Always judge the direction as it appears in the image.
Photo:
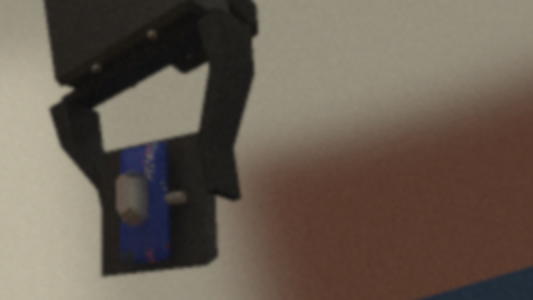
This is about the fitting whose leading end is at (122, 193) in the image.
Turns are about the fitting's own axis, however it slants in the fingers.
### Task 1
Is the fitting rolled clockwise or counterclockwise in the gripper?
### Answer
Clockwise

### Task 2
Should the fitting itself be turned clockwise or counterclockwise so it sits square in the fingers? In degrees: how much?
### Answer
11 degrees counterclockwise

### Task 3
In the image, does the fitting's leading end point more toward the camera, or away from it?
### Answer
Toward
